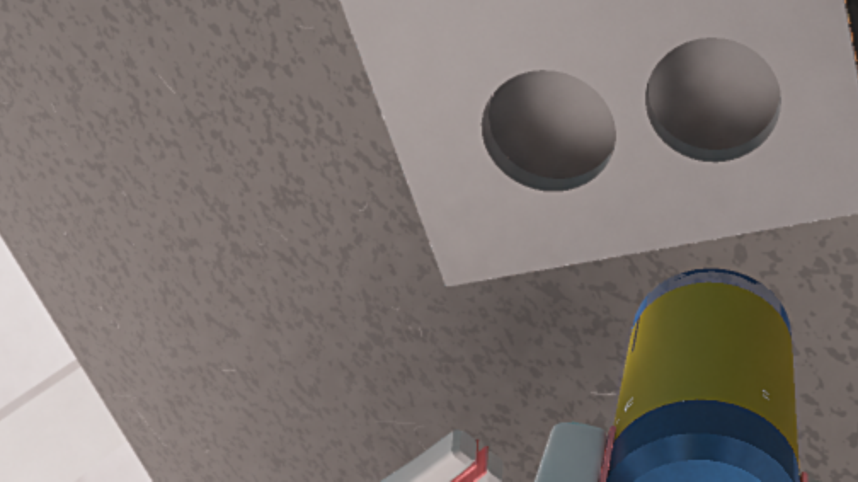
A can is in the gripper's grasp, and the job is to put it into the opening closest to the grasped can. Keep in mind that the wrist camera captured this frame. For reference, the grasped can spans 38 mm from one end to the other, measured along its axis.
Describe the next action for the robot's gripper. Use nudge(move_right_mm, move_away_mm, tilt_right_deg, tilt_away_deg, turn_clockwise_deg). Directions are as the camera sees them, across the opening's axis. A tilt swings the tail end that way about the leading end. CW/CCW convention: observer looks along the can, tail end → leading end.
nudge(-3.6, 0.6, 0, 0, 0)
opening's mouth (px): (713, 101)
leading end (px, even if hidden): (712, 328)
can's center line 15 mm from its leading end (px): (708, 394)
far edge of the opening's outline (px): (708, 162)
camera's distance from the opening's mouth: 23.3 cm
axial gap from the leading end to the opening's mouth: 88 mm
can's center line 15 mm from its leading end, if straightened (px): (708, 394)
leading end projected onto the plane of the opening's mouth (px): (728, 100)
